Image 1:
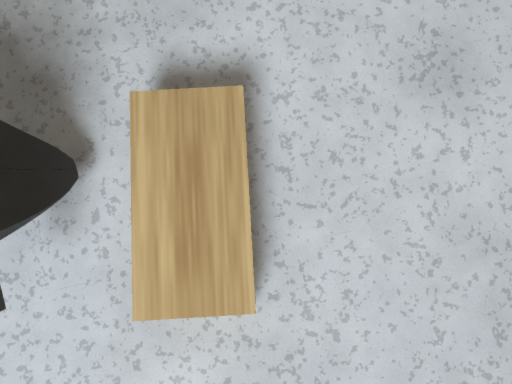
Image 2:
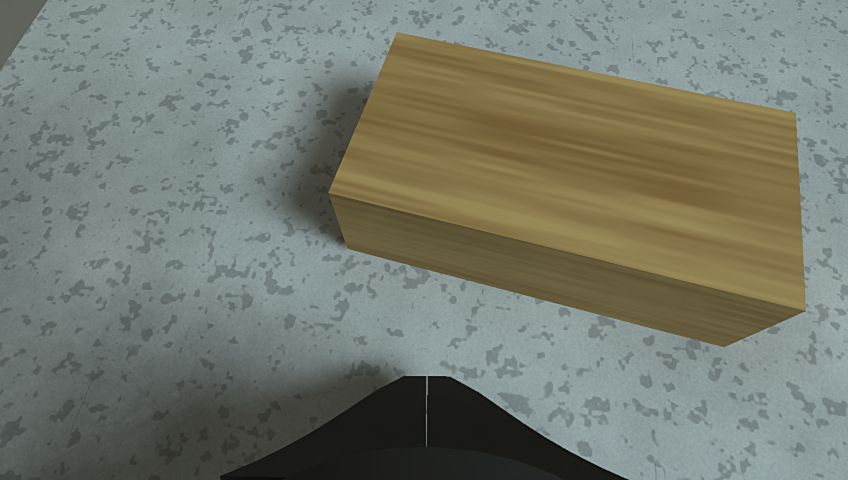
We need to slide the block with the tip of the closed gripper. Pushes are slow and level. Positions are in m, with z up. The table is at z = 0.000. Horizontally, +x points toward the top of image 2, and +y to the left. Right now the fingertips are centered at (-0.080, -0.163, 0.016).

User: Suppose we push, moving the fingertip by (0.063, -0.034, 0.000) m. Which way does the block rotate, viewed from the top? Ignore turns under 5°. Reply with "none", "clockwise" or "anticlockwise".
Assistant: clockwise

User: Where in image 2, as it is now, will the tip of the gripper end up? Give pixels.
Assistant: (538, 170)

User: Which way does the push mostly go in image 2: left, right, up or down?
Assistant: up

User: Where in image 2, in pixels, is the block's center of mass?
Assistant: (556, 185)

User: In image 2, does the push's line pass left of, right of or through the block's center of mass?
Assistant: Left of it

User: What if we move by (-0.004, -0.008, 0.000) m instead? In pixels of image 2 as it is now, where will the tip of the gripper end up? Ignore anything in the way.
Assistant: (460, 400)
